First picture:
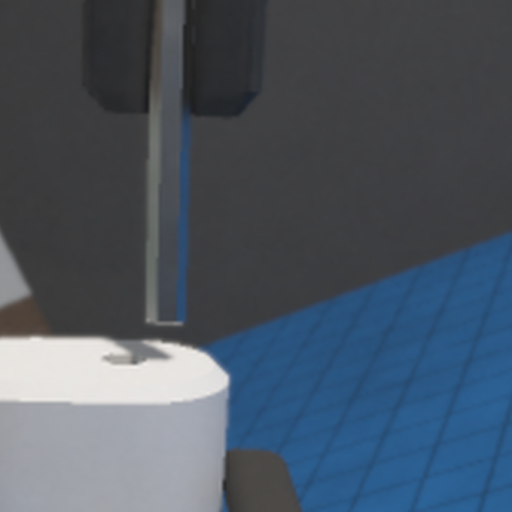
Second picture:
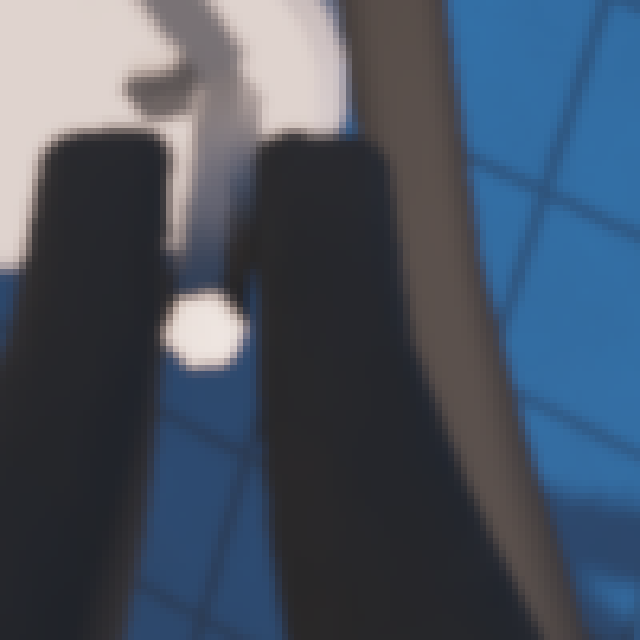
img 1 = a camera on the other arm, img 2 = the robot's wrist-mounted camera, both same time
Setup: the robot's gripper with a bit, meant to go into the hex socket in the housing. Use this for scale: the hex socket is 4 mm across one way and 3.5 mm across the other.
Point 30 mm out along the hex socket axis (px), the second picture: (139, 351)
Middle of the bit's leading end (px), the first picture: (165, 322)
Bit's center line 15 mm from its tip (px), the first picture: (169, 130)
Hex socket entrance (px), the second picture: (161, 85)
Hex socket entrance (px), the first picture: (124, 359)

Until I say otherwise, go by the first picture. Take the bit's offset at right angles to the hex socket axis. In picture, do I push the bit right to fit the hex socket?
No

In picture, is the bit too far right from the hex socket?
Yes
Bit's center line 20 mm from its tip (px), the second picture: (215, 236)
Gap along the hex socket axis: 3.1 mm
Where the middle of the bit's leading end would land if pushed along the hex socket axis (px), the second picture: (230, 77)

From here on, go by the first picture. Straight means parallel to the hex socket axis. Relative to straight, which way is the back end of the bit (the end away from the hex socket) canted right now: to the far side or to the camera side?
Far side

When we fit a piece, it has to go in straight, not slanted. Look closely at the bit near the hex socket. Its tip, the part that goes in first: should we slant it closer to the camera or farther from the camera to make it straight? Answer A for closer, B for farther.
B
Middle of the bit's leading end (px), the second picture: (229, 99)
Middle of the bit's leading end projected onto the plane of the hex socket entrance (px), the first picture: (163, 360)
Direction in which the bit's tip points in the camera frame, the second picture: [0.04, -0.23, 0.97]
